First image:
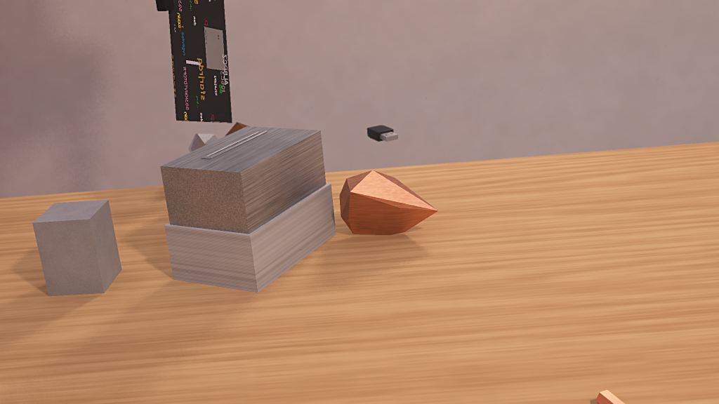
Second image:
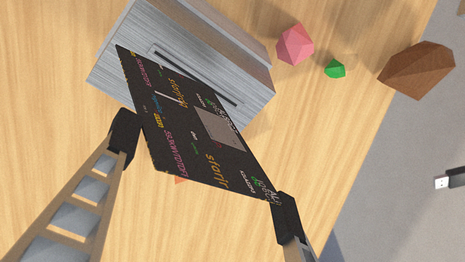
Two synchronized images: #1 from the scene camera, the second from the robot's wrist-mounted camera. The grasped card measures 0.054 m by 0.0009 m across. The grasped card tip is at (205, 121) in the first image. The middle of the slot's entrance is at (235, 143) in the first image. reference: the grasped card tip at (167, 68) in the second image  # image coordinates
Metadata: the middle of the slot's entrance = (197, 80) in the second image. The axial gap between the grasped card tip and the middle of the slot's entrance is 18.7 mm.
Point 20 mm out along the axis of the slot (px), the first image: (231, 111)
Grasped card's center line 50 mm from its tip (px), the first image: (199, 36)
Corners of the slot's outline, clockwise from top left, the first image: (208, 155), (258, 131), (260, 131), (210, 155)
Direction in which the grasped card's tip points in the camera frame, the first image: [0.06, 1.00, 0.04]
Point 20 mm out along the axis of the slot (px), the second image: (197, 98)
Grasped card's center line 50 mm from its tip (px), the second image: (196, 126)
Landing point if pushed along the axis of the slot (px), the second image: (169, 53)
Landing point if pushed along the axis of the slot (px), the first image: (210, 152)

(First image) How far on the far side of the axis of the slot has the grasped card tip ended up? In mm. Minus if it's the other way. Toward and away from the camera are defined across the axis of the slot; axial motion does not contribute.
-13.8

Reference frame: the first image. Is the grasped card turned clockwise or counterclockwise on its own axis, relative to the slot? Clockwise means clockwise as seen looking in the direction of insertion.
Counterclockwise

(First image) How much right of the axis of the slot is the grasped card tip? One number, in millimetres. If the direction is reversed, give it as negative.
-15.9

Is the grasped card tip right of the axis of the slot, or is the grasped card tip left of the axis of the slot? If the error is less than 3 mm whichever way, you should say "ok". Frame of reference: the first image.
Left

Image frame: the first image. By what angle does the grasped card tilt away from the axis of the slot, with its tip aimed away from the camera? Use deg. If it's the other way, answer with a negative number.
-17

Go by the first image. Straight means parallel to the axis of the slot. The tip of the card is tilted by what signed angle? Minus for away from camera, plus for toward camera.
+17°
